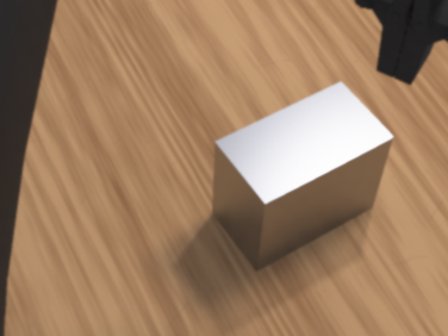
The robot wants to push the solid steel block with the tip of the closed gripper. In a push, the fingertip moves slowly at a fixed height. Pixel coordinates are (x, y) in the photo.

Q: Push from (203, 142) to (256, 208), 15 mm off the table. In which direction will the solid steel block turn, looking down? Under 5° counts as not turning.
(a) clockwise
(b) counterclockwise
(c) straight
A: b
